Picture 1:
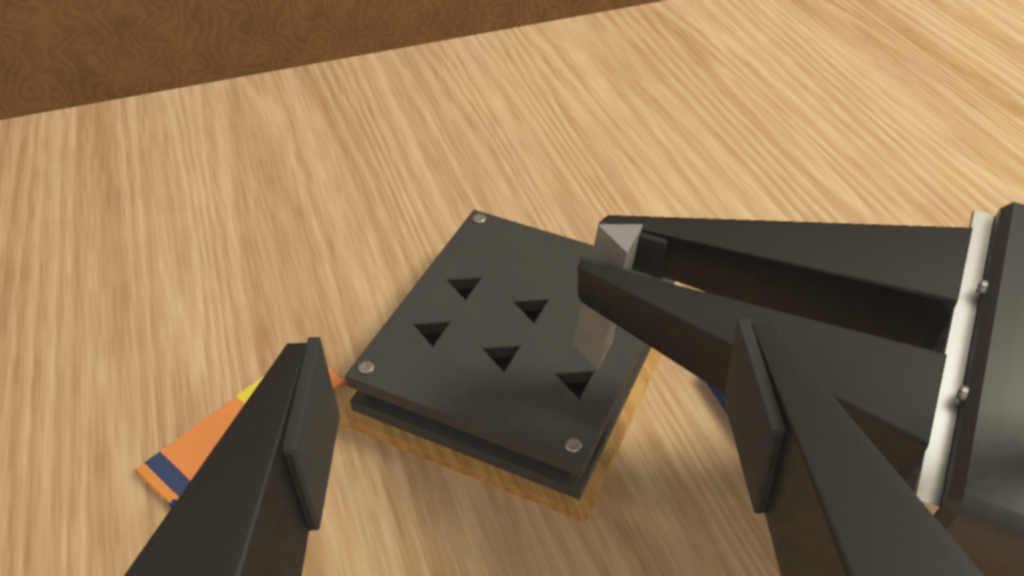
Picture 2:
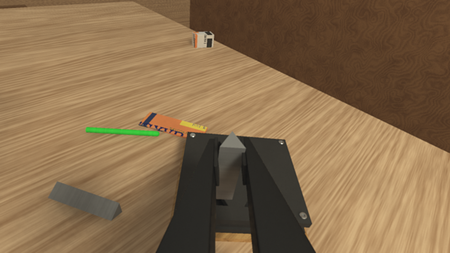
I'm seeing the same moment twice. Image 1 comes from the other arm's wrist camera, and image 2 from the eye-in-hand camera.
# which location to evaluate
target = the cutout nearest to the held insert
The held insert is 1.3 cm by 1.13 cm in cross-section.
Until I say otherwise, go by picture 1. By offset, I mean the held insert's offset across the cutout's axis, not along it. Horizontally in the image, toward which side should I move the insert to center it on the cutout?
The left.
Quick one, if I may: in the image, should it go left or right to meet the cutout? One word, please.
left
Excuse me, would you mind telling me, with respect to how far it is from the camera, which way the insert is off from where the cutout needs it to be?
Too near the camera
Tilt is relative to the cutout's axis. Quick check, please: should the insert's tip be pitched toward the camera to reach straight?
Yes
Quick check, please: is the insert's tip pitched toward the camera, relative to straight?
No
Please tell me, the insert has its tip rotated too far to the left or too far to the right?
Too far to the left.
